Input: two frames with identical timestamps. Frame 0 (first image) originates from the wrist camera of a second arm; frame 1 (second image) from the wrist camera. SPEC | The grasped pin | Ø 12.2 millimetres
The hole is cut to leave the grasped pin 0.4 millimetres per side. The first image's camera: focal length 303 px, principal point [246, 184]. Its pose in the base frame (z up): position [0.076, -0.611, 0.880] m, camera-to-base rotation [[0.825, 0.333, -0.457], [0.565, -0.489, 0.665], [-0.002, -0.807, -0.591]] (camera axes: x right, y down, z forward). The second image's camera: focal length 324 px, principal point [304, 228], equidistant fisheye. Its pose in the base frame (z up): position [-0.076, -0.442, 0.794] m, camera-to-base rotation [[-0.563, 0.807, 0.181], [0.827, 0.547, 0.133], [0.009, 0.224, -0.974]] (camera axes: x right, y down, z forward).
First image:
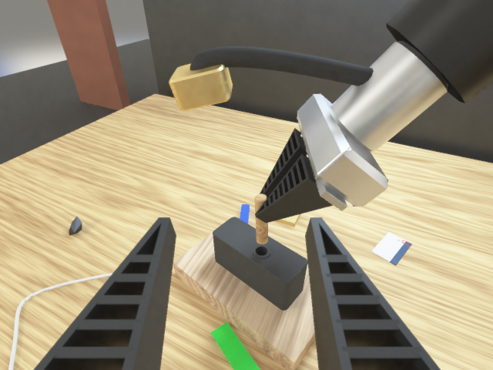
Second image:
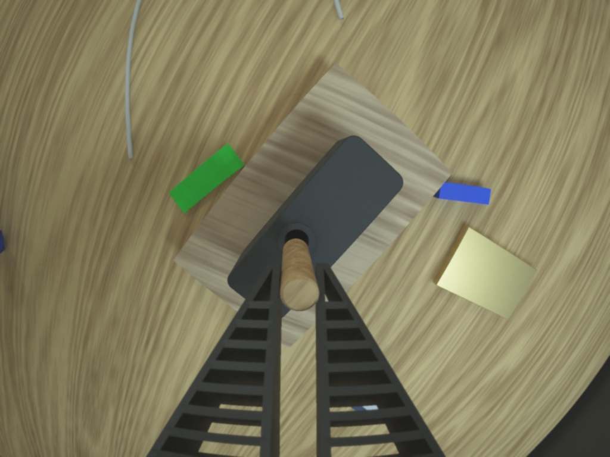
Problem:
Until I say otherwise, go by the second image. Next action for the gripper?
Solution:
Tilt the grasped pin's rear end 2.2 degrees left and 2.9 degrees away from the camera, pivoting on its tip. Then slide it straight in.
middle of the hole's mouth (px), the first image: [261, 250]
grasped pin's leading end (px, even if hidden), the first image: [262, 240]
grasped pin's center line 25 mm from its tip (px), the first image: [261, 222]
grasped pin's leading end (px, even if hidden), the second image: [295, 250]
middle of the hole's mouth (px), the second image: [296, 241]
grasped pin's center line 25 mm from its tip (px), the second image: [297, 265]
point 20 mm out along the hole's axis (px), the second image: [295, 252]
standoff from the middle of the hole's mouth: 16 mm
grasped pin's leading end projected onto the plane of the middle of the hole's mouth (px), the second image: [296, 241]
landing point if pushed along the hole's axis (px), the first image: [261, 251]
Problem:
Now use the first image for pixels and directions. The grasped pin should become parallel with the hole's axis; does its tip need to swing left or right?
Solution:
left
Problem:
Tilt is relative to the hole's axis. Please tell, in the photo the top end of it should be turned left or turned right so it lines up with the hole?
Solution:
right
